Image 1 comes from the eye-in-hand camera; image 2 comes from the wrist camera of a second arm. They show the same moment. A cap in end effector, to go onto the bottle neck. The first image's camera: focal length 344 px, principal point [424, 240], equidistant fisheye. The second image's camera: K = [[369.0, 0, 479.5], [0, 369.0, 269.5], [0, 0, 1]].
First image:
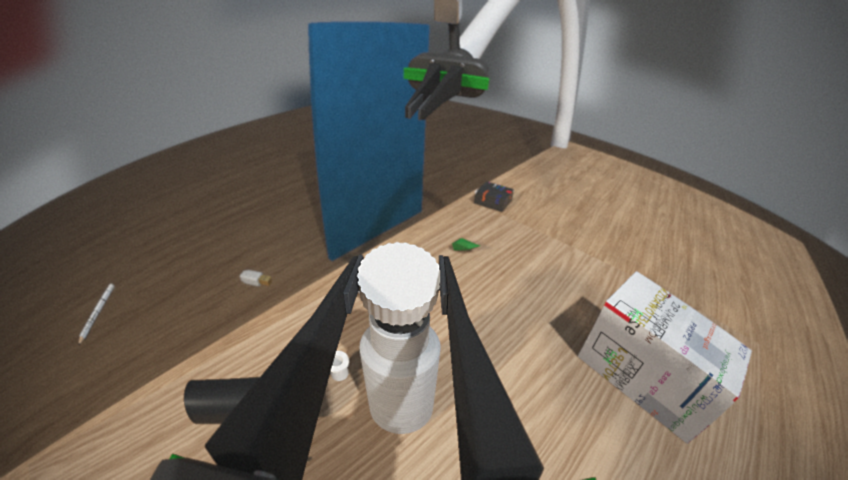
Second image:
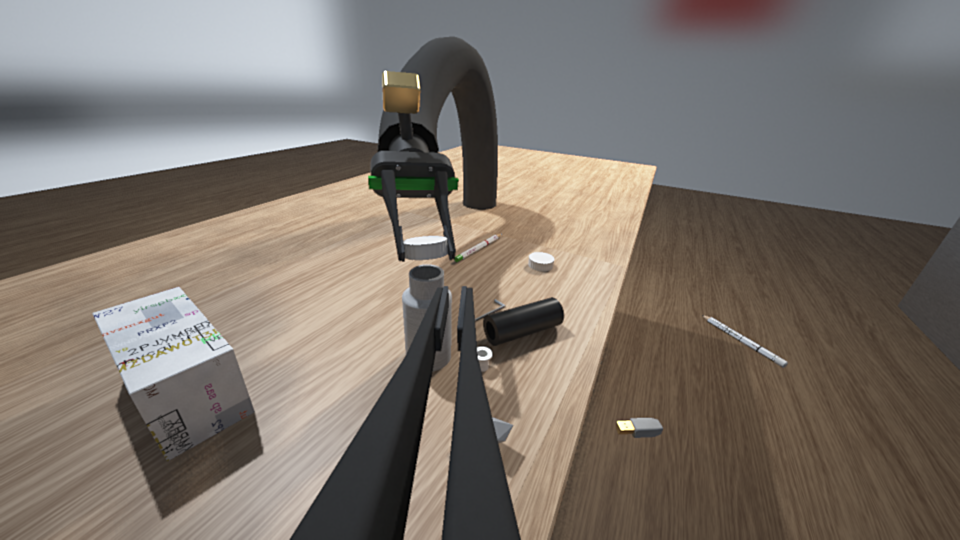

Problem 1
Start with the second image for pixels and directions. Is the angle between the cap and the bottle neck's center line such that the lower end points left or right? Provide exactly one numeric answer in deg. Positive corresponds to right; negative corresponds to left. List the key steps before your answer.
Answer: Lower end at [426, 255]
10 mm back along its center line: [425, 244]
If it were straight, that would be at [426, 244]
The difference has a component of 0.8 px left
At about 1.17 px/mm, that's 0.8 / 1.17 = 0.7 mm
Its top leans asin(0.7 / 10) = 4° that way, so its lower end points right
Answer: 4

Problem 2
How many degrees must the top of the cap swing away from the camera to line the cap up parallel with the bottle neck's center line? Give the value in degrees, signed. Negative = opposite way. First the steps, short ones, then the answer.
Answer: If it were straight, the cap would be seen about 64° from end-on
It's seen about 78° from end-on
Its top leans 78 - 64 = 14° farther from the camera, so its lower end points closer to the camera
Answer: -14
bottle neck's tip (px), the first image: [399, 315]
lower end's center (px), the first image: [398, 290]
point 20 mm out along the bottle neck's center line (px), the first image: [399, 286]
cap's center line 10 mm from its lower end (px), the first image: [399, 278]
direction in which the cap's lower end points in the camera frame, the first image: [-0.08, 0.67, 0.74]
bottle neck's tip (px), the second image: [426, 272]
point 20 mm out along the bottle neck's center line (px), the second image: [425, 252]
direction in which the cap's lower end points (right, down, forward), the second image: [0.05, 0.96, 0.26]
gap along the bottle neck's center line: 17.0 mm
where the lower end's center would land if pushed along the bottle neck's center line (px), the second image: [426, 272]
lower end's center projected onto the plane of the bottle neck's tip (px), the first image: [399, 314]
